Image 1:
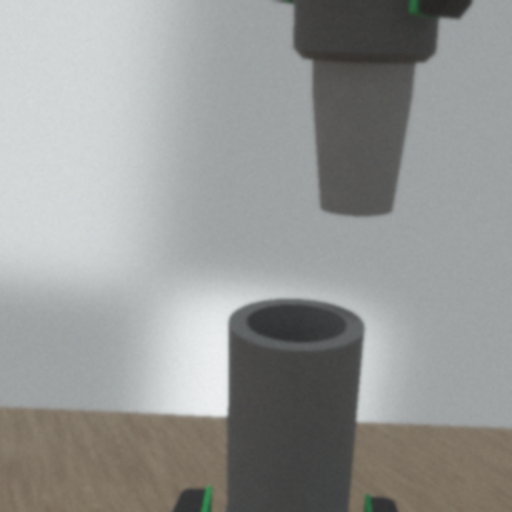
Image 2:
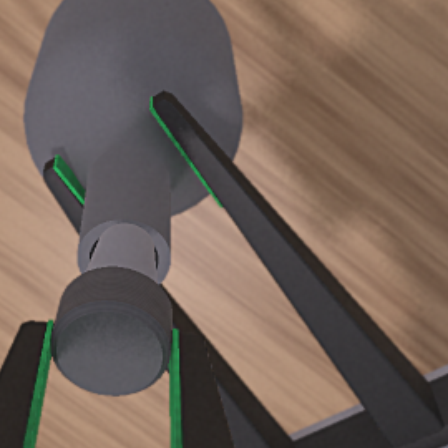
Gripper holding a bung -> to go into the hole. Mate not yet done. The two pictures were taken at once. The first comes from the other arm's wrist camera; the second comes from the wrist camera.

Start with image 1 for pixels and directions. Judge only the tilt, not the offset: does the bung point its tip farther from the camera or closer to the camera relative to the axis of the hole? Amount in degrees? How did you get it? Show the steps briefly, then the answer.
If it were straight, the bung would be seen about 76° from end-on
It's seen about 78° from end-on
Its back end leans 78 - 76 = 2° farther from the camera, so its tip points closer to the camera
=> Closer, 2°
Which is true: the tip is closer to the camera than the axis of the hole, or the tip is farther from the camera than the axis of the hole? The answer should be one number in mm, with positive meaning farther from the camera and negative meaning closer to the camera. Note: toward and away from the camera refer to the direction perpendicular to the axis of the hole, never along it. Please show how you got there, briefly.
Image 1: tip at (356, 208), hole at (296, 322)
Image 2: tip at (126, 247), hole at (123, 259)
Let g be the gap along the axis, d the offset away from image 1's camera, and s the offset to the right in image 1
s ≈ 6.2 mm
In image 1 it looks 13.8 mm out along the axis: 0.93 g + 0.38 d - 0.01 s = 13.8
In image 2 it looks -1.8 mm out along the axis: 0.57 g - 0.67 d - 0.48 s = -1.8
Solving: g = 11.6 mm, d = 8.1 mm
=> +8.1
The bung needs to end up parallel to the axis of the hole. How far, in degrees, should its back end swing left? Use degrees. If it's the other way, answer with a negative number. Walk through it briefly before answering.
Tip at (356, 208)
20 mm back along its center line: (365, 24)
If it were straight, that would be at (370, 24)
The difference has a component of 4.8 px left
At about 9.21 px/mm, that's 4.8 / 9.21 = 0.5 mm
Its back end leans asin(0.5 / 20) = 1° that way, so its tip points right
=> -1
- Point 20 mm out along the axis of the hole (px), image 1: (305, 147)
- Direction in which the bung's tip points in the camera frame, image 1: [-0.03, 0.90, 0.43]
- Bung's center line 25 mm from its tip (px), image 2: (110, 348)
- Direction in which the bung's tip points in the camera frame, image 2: [0.08, -0.53, 0.84]
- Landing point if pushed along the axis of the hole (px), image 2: (128, 208)
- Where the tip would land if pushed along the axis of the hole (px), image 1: (349, 301)
